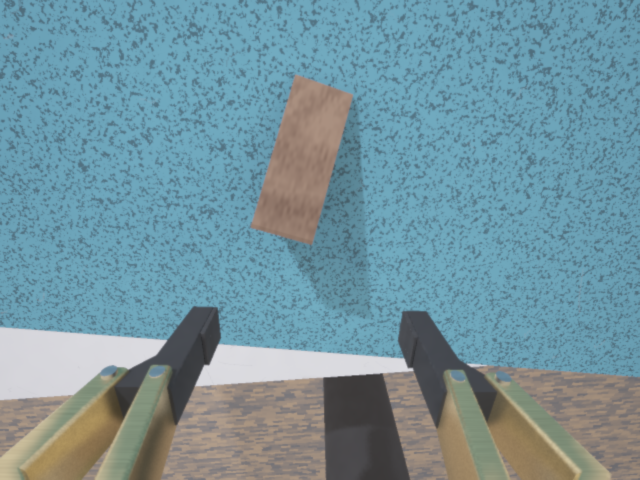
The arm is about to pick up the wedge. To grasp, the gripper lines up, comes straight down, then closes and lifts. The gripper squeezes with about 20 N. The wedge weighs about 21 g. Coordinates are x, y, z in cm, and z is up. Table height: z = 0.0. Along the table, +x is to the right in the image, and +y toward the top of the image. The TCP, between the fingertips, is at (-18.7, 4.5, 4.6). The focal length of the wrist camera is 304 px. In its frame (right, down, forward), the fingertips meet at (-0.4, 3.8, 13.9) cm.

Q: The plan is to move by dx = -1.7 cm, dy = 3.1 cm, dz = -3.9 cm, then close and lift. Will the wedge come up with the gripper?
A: No.
